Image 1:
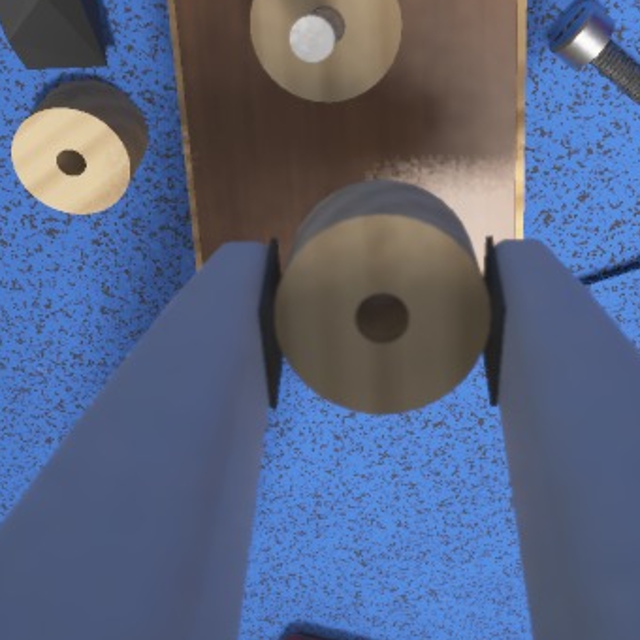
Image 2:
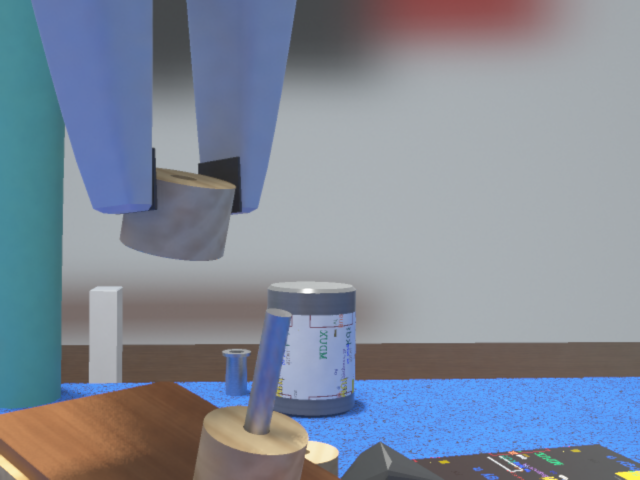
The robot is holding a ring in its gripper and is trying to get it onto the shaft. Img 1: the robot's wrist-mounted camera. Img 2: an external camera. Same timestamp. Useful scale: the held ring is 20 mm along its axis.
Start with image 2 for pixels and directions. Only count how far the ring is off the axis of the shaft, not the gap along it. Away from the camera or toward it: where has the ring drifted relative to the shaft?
Away from it
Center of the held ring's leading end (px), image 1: (382, 269)
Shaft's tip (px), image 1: (312, 39)
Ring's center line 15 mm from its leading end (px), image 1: (382, 304)
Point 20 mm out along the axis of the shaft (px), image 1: (300, 50)
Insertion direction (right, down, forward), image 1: [0.01, -0.30, 0.95]
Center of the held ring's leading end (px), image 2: (172, 247)
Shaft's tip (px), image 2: (279, 312)
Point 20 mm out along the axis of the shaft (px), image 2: (293, 240)
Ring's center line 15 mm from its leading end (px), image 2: (180, 195)
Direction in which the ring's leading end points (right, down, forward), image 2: [-0.19, 0.97, 0.17]
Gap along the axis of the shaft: 0.88 cm
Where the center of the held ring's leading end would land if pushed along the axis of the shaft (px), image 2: (167, 276)
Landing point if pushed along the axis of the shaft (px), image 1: (382, 252)
